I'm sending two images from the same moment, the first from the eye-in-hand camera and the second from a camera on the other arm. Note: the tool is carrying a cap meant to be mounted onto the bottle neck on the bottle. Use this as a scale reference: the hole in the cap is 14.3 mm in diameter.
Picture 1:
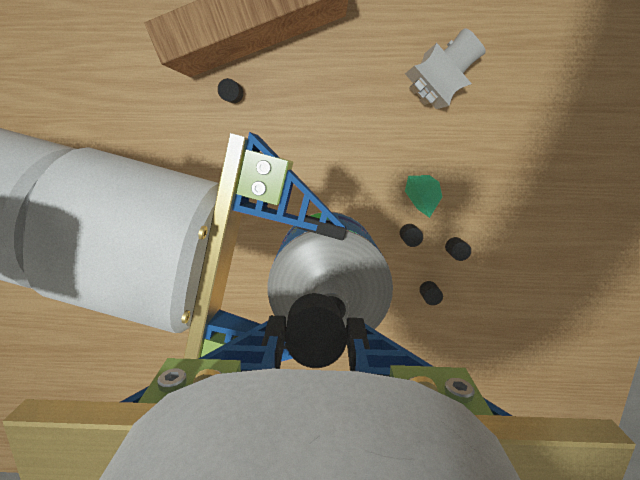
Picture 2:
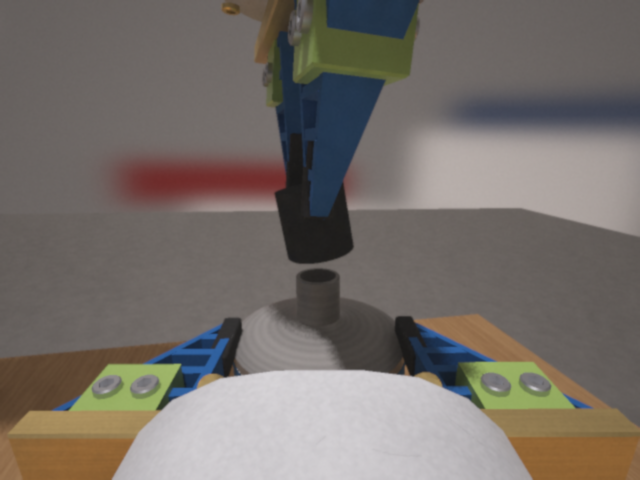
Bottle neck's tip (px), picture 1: [331, 309]
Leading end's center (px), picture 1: [314, 319]
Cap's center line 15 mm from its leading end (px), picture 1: [315, 333]
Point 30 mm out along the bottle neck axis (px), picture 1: [334, 352]
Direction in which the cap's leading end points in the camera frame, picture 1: [-0.02, -0.06, 1.00]
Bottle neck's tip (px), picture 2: [317, 275]
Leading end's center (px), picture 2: [320, 252]
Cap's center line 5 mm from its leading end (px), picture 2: [317, 235]
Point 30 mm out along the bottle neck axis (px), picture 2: [316, 176]
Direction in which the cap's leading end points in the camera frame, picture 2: [0.18, 0.95, 0.25]
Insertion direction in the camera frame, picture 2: [0.02, 0.97, 0.26]
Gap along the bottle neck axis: 9.5 mm
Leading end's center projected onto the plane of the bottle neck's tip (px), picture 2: [321, 283]
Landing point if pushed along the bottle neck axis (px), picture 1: [314, 307]
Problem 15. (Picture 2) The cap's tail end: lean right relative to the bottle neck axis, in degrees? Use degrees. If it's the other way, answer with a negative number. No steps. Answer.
-10
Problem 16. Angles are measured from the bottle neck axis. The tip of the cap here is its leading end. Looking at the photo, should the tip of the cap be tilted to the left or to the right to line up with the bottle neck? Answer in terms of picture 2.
To the left.
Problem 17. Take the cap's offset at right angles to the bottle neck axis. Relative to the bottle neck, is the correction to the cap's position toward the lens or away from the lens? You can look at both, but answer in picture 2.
Away from the lens
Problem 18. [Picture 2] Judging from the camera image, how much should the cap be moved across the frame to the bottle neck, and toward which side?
0.9 mm toward the left
